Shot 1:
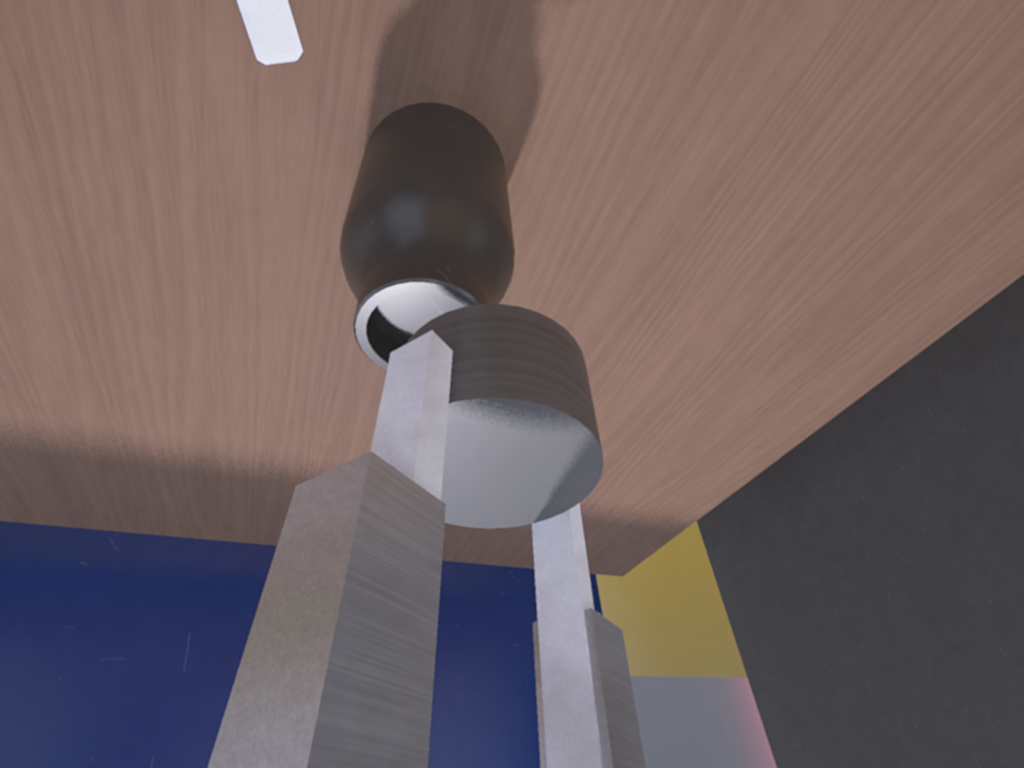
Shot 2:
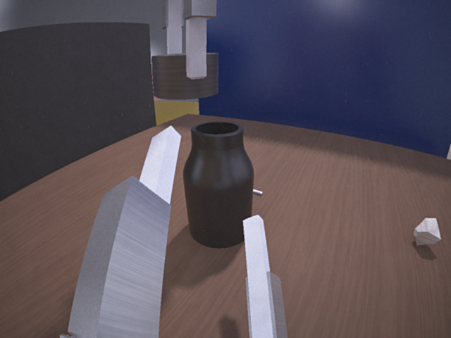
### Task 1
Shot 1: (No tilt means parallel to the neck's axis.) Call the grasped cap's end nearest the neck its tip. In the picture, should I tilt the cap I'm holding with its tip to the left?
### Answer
Yes

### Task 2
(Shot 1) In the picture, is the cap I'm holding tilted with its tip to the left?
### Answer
No

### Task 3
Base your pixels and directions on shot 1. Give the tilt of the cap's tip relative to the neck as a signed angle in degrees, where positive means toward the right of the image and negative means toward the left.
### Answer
+2°

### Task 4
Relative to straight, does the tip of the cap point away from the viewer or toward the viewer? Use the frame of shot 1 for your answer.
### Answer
away

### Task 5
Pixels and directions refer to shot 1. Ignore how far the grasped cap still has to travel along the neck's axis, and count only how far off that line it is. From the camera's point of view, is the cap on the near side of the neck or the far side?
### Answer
The near side.

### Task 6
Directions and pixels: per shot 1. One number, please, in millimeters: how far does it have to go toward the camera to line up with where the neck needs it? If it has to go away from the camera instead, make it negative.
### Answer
-16 mm

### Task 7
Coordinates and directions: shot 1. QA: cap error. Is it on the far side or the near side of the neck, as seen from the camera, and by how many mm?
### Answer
Near side, 16 mm

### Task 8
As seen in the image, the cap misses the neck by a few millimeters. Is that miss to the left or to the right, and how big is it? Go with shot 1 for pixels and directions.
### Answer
To the right, 21 mm
